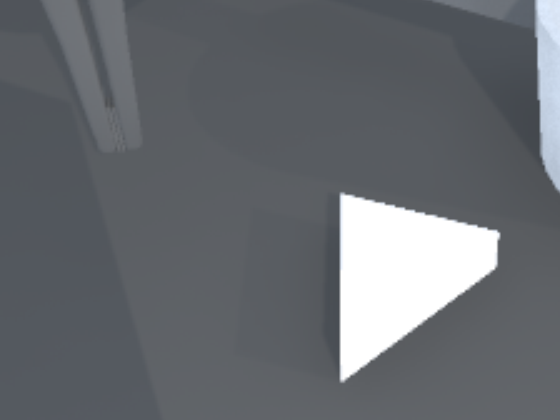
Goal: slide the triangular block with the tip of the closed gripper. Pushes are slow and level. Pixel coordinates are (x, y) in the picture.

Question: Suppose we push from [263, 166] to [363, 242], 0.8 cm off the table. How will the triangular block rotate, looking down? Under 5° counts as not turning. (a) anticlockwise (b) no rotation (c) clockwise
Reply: c
